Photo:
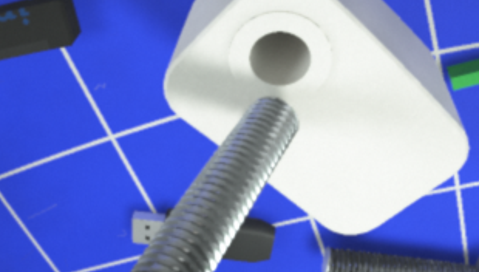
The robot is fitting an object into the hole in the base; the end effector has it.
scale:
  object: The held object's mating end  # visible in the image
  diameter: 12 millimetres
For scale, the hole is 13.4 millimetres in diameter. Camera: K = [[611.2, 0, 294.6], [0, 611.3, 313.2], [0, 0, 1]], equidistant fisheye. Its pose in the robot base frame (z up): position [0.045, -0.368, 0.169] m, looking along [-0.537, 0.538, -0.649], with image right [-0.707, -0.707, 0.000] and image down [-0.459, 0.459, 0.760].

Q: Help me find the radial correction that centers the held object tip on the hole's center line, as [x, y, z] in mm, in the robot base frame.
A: [7.5, -9.3, 0.0]
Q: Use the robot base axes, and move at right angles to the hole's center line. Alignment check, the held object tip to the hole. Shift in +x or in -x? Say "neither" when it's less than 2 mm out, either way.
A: +x
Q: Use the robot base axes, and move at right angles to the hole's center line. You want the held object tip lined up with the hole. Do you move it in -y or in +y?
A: -y
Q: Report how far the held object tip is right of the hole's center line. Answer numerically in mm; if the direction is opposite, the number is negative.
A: -1
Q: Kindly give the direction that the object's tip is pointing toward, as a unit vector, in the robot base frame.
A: [-0.22, -0.24, -0.95]
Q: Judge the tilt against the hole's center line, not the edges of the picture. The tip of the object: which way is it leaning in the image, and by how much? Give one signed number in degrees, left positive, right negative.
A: -19°
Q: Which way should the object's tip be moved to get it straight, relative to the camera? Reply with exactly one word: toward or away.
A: away
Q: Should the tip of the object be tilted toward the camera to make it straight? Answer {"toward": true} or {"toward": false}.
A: {"toward": false}
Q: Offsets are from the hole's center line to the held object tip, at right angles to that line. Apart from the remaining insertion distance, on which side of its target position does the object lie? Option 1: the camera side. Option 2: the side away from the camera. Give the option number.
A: 2
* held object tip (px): [274, 118]
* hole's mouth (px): [280, 59]
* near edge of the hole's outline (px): [281, 31]
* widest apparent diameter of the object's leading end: 52 px
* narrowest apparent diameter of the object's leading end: 41 px
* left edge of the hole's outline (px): [249, 57]
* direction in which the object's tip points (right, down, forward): [0.32, -0.73, 0.60]
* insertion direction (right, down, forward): [0.00, -0.76, 0.65]
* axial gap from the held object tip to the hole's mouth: 6 mm
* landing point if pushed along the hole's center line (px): [275, 105]
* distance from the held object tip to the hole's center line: 12 mm
